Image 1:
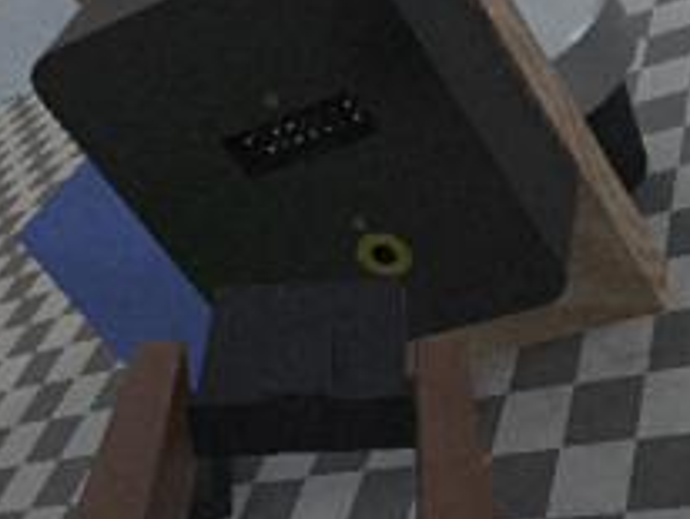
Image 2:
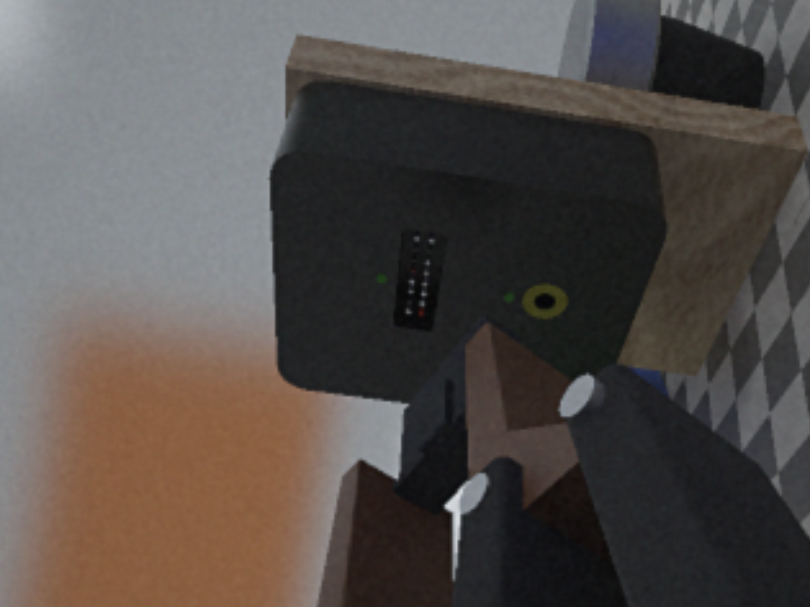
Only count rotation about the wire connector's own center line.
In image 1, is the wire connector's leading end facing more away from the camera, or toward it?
away
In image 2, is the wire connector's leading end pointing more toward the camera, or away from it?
away
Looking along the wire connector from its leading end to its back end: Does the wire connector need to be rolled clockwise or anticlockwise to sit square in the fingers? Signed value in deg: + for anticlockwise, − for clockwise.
3.4
